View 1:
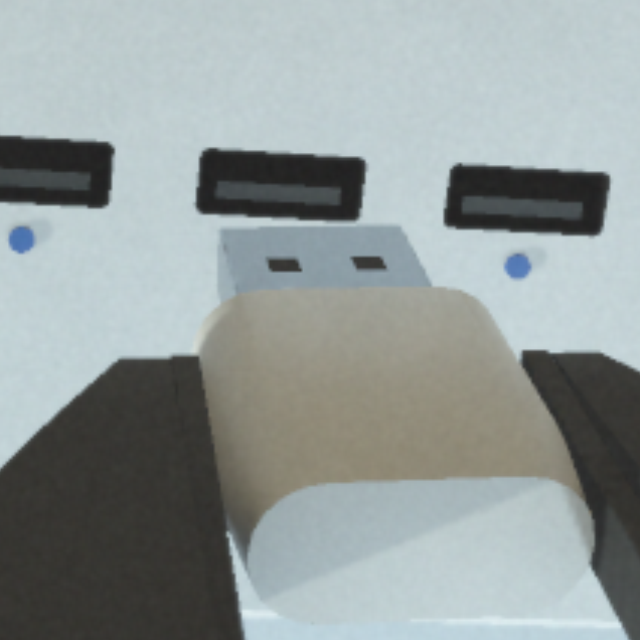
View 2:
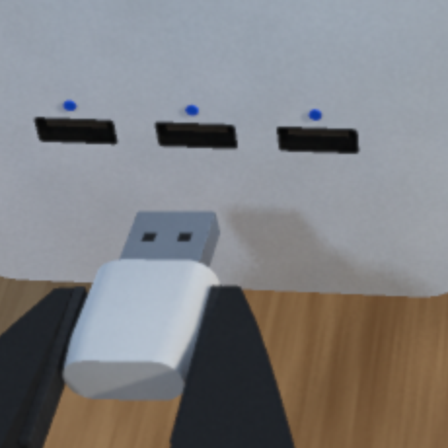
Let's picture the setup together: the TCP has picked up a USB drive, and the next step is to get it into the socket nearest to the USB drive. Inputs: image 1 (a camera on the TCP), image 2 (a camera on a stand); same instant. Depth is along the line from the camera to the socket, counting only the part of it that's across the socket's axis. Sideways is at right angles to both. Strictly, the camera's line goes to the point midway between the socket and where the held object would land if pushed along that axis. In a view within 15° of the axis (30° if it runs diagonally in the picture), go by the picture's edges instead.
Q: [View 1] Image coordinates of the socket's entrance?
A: (281, 185)

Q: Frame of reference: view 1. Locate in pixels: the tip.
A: (308, 256)

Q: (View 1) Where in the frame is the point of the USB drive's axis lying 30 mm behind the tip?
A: (418, 540)

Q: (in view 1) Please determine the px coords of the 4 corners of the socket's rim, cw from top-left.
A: (201, 147), (367, 157), (359, 223), (194, 213)

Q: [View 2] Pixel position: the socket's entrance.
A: (196, 135)

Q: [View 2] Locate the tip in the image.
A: (179, 221)

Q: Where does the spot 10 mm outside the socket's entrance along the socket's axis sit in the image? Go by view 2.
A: (183, 179)

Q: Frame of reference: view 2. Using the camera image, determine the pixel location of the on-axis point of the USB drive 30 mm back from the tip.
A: (125, 375)

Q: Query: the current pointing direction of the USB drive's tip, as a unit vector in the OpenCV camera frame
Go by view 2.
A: [0.08, -0.58, 0.81]

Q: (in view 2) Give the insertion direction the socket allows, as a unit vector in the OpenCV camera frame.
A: [0.06, -0.62, 0.78]

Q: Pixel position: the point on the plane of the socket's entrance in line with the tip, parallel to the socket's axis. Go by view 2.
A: (202, 143)

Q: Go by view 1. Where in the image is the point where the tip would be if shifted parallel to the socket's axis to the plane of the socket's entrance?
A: (273, 165)

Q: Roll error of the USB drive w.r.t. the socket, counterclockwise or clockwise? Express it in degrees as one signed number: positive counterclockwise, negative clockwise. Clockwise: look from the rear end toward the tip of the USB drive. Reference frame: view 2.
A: 4

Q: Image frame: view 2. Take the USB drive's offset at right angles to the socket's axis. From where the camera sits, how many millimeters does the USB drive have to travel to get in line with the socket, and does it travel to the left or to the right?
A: 1 mm, to the left

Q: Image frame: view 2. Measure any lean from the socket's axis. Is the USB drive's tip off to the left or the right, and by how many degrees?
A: The right, 2°

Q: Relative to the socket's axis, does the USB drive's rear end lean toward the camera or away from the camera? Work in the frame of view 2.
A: toward

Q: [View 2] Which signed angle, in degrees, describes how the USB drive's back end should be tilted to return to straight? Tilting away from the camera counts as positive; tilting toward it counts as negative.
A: +2°

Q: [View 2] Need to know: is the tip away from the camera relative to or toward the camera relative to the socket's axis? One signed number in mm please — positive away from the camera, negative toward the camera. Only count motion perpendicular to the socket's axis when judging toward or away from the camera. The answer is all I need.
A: 1

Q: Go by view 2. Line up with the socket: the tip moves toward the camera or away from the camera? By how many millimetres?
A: toward, 1 mm

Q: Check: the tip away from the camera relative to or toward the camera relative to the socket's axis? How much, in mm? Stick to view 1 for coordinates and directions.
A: toward, 2 mm

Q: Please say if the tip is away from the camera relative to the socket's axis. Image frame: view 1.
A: no
